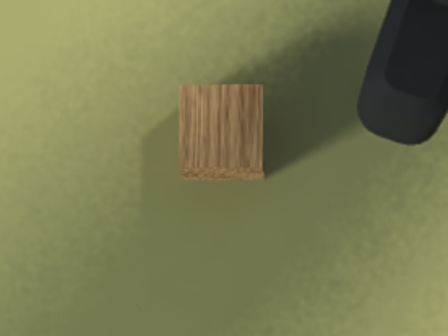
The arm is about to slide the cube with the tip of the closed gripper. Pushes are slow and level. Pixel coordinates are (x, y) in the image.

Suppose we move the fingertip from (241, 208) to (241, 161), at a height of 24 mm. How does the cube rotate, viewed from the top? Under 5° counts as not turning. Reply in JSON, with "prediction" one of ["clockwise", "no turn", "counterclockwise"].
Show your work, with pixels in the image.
In the image, it goes mostly up.
The center of mass is at (222, 133).
The push's line passes right of the center of mass.
Pushing up, right of the center of mass, turns it counterclockwise.
Answer: {"prediction": "counterclockwise"}
